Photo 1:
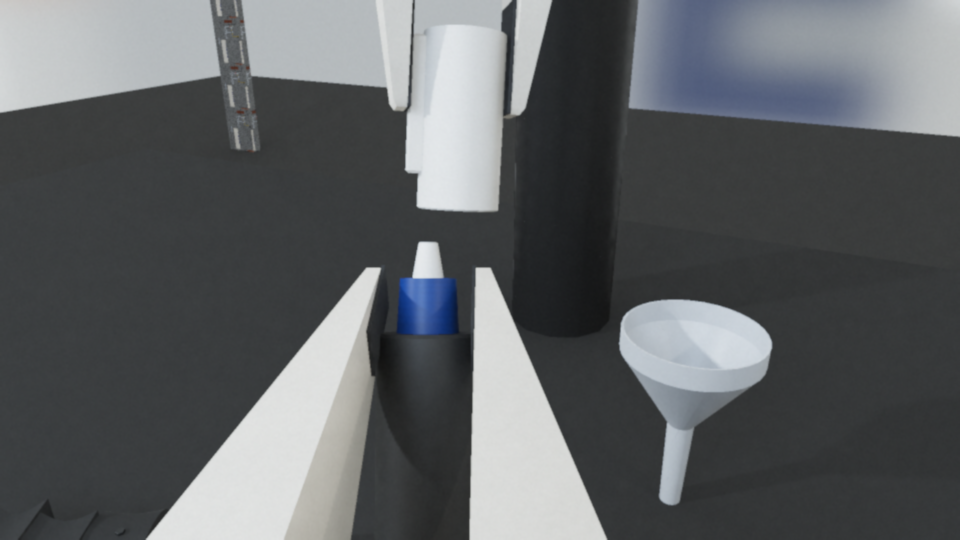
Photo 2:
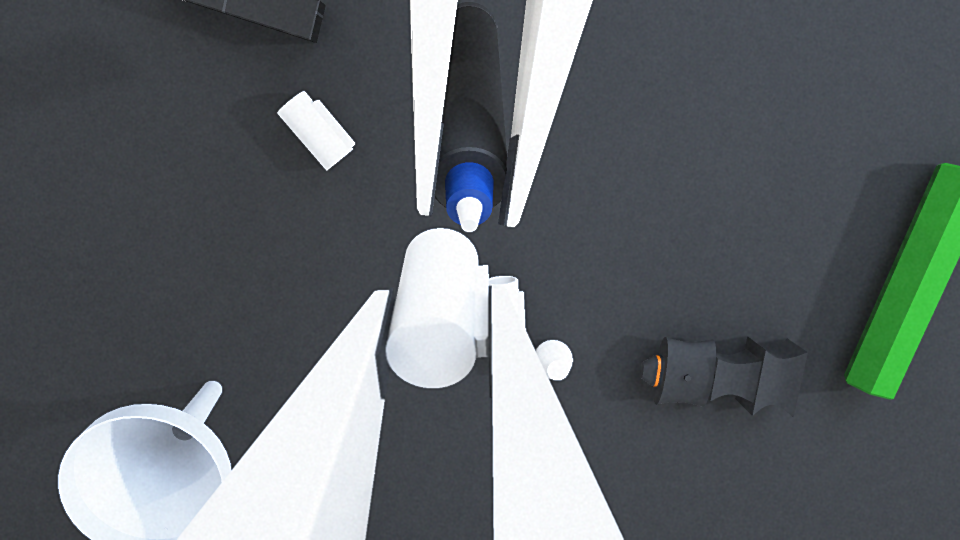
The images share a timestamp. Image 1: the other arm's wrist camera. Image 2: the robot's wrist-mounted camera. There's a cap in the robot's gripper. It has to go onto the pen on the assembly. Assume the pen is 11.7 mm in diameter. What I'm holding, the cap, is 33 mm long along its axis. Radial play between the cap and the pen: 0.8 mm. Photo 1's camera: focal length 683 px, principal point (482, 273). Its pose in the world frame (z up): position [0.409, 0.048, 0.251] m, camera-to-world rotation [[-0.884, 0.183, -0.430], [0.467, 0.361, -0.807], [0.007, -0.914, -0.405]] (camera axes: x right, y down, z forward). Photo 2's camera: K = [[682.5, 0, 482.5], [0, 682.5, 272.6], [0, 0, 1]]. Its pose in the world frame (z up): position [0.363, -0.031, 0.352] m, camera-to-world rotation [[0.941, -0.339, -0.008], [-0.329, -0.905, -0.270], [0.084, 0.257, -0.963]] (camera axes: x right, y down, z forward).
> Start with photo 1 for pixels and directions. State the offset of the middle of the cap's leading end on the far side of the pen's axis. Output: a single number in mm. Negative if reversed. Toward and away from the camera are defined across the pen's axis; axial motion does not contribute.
4.7
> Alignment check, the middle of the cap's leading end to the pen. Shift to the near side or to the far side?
near side
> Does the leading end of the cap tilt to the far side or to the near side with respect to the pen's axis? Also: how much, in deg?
far side, 10°
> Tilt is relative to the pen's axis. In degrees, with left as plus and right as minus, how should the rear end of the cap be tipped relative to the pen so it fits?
+2°
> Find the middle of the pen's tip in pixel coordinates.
(428, 243)
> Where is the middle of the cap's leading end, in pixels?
(457, 209)
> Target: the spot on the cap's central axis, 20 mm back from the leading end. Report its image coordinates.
(462, 104)
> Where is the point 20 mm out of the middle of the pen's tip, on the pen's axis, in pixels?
(428, 137)
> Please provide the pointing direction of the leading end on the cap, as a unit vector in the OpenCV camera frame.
[-0.05, 0.99, 0.13]
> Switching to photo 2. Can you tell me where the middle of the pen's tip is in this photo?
(469, 225)
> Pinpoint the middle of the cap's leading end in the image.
(441, 260)
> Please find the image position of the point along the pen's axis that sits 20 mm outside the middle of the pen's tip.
(469, 286)
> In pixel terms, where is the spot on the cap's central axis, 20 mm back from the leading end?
(435, 312)
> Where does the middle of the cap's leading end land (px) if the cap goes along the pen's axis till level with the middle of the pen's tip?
(442, 240)
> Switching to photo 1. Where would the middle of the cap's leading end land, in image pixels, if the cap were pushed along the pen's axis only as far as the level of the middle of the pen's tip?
(457, 245)
